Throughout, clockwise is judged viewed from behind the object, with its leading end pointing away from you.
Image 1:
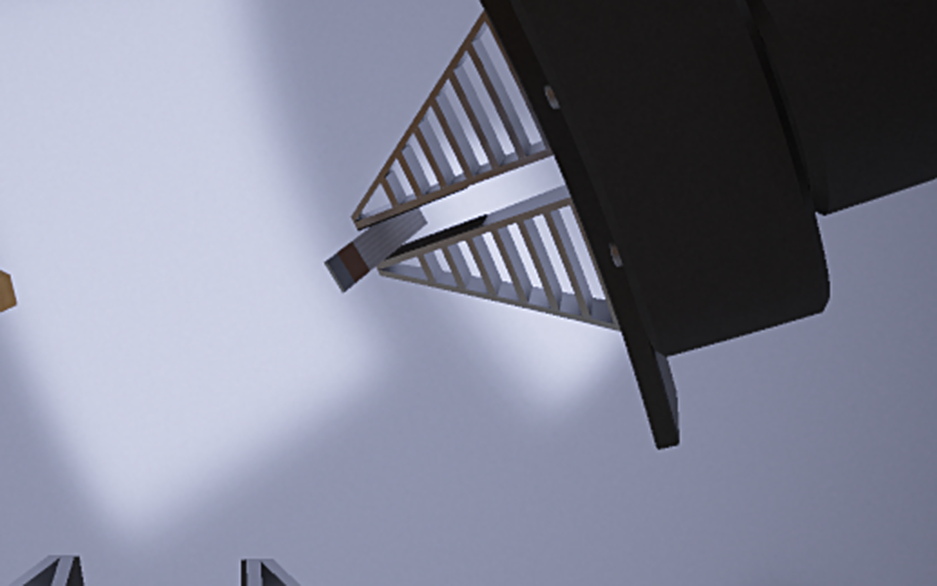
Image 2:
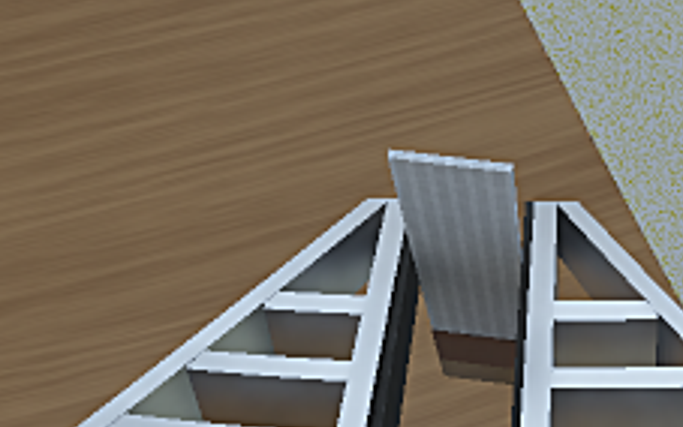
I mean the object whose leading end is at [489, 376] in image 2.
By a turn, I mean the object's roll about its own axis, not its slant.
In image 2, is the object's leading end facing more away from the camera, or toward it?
away
